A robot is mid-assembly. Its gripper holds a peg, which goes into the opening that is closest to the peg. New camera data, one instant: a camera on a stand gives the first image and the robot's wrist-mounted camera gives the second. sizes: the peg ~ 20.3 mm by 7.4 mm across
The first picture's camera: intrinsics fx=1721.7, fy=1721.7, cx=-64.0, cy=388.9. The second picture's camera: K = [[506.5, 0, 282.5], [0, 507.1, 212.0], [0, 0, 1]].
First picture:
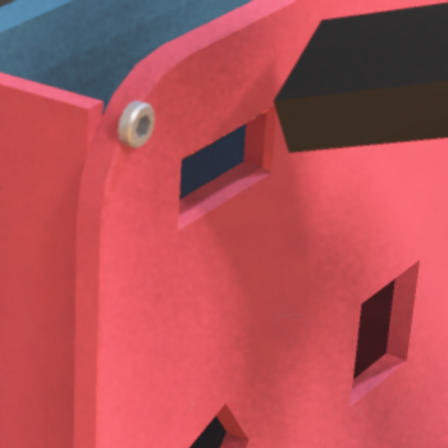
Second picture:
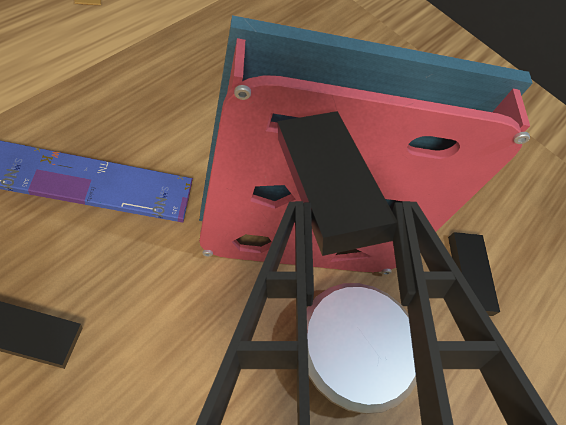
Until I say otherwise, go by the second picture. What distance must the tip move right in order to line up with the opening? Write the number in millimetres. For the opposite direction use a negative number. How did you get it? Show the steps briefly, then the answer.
Tip at (307, 125), opening at (299, 127)
Gap along the axis ≈ 10.9 mm
Pushed straight in, it lands at (307, 100)
Its miss has a component of 8.4 px right
Scale that way ≈ 2.83 px/mm
Offset = 8.4 / 2.83 = 3.0 mm
=> -3.0
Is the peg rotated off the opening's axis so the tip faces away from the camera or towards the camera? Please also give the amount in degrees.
13° away
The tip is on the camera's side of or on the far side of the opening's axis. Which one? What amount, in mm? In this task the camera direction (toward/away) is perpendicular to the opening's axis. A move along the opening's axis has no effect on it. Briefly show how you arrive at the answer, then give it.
The second picture: tip at (307, 125), opening at (299, 127)
The first picture: tip at (305, 85), opening at (228, 166)
Let g be the gap along the axis, d the offset away from the second picture's camera, and s the offset to the right in the second picture
s ≈ 3.0 mm
In the second picture it looks -0.5 mm out along the axis: 0.77 g + 0.64 d - 0.01 s = -0.5
In the first picture it looks -12.4 mm across the axis (down is positive): 0.74 d - 0.67 s = -12.4
Solving: g = 11.1 mm, d = -14.0 mm
=> 14.0 mm to the camera's side
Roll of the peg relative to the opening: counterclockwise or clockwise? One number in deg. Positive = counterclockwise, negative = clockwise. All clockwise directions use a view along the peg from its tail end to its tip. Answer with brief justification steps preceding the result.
Across its tip, its midline runs from (277, 130) to (337, 120)
Matched to the opening, that would run from (278, 124) to (336, 125)
So it's rolled about 13° counterclockwise
=> 13
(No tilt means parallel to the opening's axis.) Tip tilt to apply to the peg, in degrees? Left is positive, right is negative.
-15°
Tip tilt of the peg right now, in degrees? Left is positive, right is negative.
+15°
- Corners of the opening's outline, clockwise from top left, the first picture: (185, 163), (272, 112), (268, 168), (182, 221)
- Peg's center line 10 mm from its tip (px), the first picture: (382, 75)
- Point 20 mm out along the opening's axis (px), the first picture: (361, 204)
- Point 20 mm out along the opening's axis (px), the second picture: (299, 172)
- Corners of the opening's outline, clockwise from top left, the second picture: (272, 115), (330, 124), (323, 138), (268, 129)
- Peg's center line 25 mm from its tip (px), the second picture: (330, 174)
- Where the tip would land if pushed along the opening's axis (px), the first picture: (231, 66)
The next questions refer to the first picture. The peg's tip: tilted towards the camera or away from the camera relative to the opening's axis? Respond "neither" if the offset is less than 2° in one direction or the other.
Towards
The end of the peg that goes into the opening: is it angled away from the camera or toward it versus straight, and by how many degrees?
Toward the camera, 3°
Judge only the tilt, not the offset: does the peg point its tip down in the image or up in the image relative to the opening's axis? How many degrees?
19° down
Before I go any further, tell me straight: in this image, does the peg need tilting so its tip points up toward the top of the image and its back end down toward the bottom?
Yes
